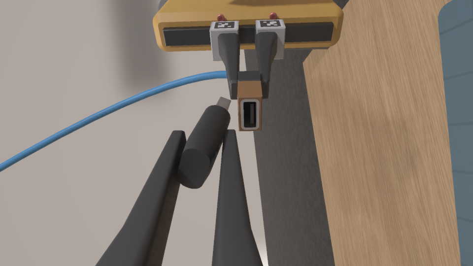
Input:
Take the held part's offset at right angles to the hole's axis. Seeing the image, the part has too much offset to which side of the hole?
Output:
The left
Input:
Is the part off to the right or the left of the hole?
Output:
It's off to the left.
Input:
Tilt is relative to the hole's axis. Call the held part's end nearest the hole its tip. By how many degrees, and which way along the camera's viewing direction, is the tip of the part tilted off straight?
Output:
6° away from the camera
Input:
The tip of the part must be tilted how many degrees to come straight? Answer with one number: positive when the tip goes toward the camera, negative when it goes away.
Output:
+6°
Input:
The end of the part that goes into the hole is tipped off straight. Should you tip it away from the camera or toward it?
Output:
toward
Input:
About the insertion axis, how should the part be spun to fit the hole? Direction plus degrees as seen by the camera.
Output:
CCW 19°
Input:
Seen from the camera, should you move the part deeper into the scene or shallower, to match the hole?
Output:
Deeper
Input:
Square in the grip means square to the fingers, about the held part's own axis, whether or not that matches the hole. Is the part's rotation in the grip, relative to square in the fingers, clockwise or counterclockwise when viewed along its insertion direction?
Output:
Clockwise
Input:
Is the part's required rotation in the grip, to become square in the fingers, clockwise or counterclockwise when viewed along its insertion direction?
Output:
Counterclockwise
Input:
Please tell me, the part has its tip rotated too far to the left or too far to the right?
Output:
Too far to the right.
